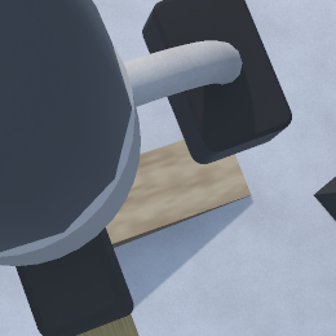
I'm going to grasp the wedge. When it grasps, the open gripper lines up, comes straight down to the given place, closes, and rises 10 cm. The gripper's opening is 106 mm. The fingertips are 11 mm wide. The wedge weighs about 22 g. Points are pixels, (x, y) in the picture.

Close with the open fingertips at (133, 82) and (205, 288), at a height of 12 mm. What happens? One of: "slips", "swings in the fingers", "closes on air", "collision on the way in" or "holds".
holds
